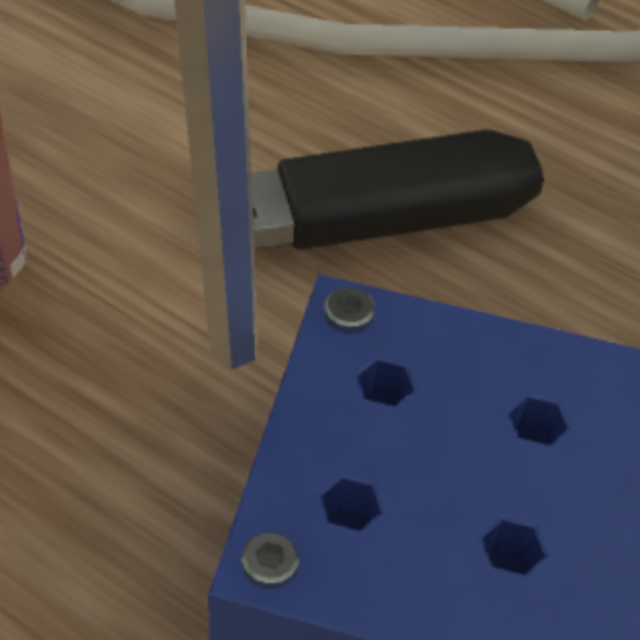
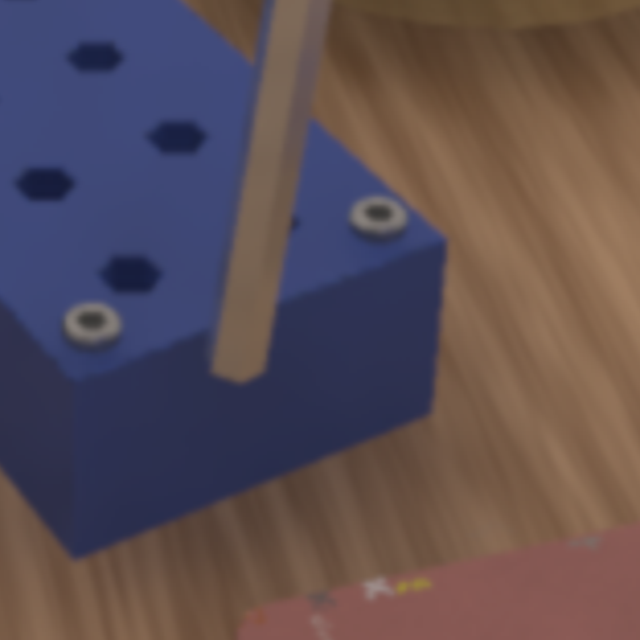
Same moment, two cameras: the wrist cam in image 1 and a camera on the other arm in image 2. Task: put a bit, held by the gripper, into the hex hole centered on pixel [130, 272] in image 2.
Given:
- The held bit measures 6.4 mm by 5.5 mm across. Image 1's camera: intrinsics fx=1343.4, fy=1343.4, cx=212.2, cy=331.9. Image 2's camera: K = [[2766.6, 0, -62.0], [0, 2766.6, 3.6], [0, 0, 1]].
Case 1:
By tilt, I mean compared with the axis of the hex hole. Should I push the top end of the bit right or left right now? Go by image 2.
Left
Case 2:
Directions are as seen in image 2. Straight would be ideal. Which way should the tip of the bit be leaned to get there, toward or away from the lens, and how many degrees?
Away from the lens, 4°
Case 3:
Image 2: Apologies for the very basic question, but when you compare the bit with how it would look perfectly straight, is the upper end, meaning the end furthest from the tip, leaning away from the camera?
Yes
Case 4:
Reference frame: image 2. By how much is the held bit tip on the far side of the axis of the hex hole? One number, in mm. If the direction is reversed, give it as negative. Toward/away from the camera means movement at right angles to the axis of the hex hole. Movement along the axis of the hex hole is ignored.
-15
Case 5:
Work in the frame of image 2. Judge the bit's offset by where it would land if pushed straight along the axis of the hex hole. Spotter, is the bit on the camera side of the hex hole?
Yes
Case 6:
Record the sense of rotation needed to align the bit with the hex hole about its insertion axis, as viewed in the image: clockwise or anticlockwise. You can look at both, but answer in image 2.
anticlockwise
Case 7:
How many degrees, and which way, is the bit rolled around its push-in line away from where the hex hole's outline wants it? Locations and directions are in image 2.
20° clockwise.
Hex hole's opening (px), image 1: [385, 381]
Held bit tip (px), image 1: [234, 348]
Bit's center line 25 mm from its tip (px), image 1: [226, 236]
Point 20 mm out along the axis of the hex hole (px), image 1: [403, 277]
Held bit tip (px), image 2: [233, 366]
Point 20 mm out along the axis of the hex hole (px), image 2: [131, 123]
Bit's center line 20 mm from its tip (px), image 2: [261, 207]
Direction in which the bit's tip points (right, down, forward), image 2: [-0.09, 0.86, 0.50]
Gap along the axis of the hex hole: 1 mm
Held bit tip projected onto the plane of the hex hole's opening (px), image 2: [233, 369]
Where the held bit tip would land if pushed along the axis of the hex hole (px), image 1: [234, 351]
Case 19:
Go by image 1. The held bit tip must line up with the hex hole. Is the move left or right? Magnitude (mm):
19 mm right
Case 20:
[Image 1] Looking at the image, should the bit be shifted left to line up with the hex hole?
No
